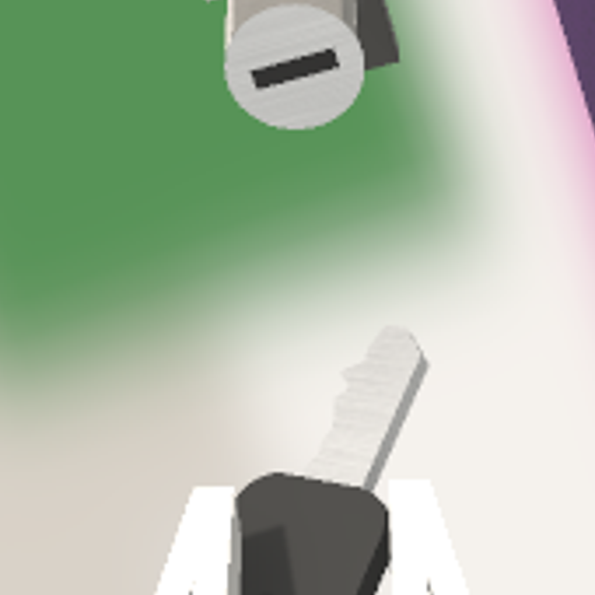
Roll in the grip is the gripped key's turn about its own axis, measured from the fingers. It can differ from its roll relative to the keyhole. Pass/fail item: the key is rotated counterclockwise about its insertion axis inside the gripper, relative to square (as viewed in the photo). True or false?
True
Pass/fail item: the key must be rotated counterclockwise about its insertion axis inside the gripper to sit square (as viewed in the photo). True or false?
False
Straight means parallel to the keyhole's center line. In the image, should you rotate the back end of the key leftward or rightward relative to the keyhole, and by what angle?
Rightward, 25°
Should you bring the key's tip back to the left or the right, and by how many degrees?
The left, 25°
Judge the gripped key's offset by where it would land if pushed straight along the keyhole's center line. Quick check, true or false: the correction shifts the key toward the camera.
True
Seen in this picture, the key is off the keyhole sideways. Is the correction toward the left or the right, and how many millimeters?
Toward the left, 10 mm
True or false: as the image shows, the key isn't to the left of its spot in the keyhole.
True
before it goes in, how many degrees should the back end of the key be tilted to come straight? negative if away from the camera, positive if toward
+19°
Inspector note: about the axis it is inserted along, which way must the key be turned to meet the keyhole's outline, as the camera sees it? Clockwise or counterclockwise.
clockwise
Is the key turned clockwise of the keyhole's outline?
No.
